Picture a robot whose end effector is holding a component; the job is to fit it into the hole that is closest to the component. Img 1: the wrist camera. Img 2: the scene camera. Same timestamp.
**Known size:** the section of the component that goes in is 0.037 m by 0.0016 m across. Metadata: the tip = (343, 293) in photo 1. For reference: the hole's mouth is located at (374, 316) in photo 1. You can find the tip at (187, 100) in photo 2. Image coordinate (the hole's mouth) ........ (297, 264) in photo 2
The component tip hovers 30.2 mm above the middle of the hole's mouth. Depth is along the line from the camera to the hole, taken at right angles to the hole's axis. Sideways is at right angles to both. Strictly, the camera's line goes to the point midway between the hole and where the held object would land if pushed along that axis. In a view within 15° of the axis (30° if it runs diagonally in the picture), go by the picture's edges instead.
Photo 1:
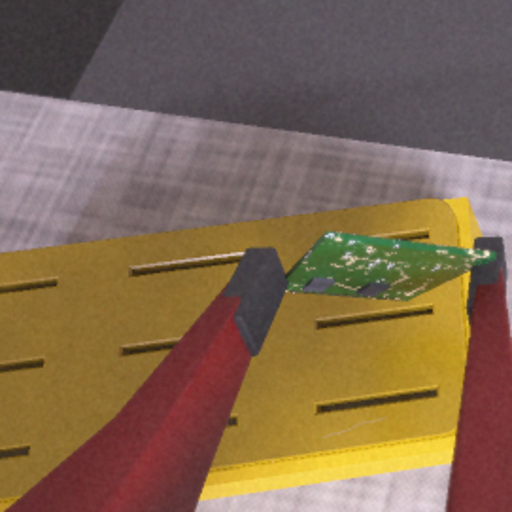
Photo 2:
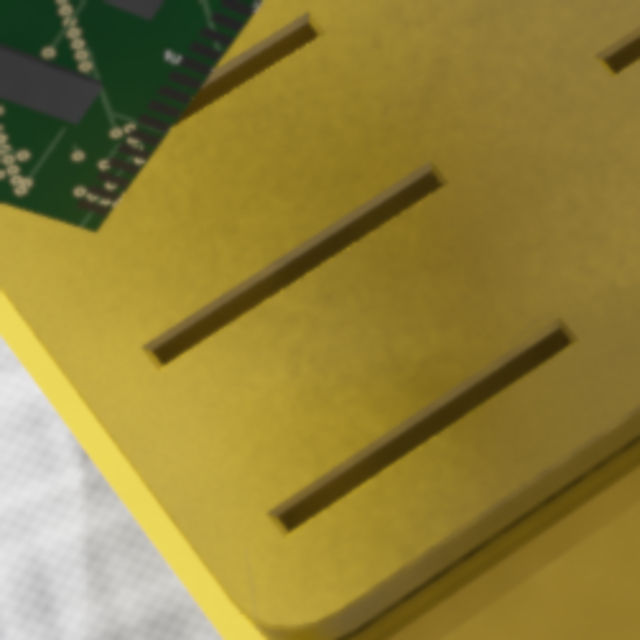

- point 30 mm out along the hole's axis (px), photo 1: (344, 289)
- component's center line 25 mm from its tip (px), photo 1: (367, 278)
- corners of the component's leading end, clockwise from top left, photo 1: (274, 285), (406, 296), (406, 301), (273, 291)
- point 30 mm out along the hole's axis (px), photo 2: (195, 111)
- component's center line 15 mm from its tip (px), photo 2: (57, 51)
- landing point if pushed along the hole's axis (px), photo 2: (290, 254)
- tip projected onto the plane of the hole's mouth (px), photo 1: (374, 320)

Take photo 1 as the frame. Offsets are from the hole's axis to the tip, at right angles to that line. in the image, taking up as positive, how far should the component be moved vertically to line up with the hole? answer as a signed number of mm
+2 mm

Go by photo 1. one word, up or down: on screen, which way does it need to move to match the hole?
up

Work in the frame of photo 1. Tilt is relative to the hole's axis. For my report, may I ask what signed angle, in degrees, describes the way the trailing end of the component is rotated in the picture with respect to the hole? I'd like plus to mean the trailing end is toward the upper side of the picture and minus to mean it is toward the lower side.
-5°

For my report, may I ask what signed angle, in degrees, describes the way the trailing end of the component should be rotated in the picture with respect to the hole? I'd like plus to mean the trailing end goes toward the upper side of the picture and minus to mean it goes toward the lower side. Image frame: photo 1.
+5°

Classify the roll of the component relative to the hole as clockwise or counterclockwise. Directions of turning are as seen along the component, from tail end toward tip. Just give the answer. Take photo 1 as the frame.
clockwise

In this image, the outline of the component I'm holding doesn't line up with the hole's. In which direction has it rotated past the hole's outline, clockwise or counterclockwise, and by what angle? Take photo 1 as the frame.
Clockwise, 5°.

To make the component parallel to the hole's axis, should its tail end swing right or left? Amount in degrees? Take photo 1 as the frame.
33° left
